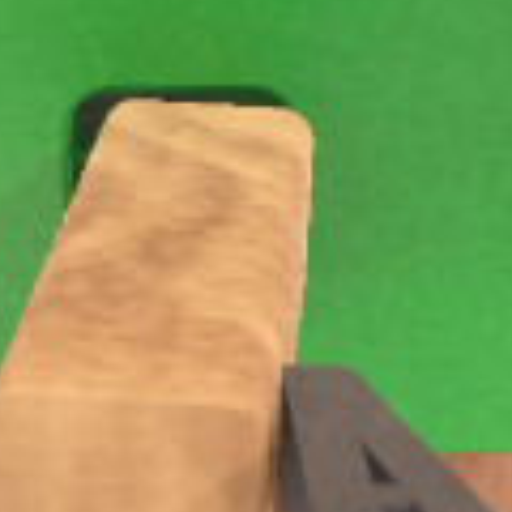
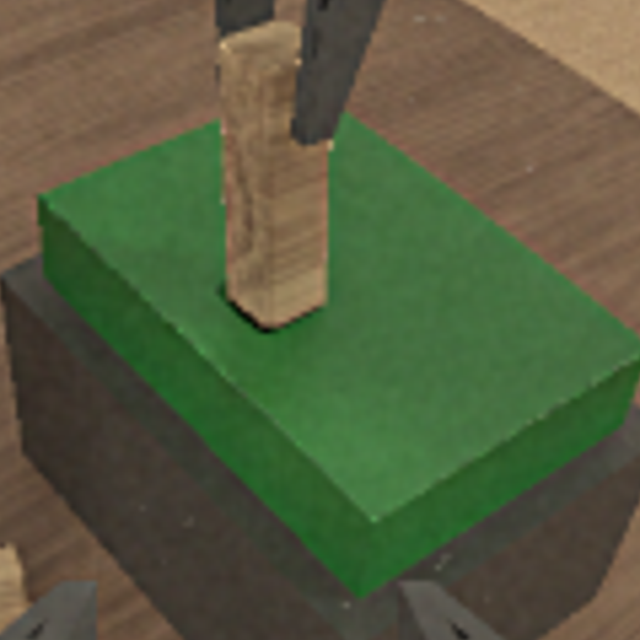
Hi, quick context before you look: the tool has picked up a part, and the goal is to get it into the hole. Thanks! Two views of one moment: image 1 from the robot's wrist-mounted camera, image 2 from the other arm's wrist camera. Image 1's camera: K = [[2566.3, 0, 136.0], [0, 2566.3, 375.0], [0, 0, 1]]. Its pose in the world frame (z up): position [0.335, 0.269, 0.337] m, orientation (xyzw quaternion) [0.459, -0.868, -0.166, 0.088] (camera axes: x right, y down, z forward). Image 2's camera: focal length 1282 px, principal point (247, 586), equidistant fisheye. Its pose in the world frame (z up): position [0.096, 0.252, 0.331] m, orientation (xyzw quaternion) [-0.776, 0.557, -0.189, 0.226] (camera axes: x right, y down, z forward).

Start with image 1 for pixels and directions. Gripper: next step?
Swing the part's tail end 6° to the right, pivoting on its tip. Move the part 1.9 mm to the left. Then slide it straight in.
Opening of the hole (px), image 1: (179, 199)
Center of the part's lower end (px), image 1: (205, 203)
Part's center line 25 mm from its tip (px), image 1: (175, 317)
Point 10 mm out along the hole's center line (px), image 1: (182, 241)
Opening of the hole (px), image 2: (270, 295)
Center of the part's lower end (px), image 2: (276, 297)
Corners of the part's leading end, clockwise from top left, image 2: (223, 293), (283, 265), (330, 302), (268, 331)
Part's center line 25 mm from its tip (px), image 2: (276, 195)
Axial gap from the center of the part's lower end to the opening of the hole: 0.9 mm
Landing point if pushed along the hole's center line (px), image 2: (276, 300)
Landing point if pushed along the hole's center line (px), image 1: (205, 199)
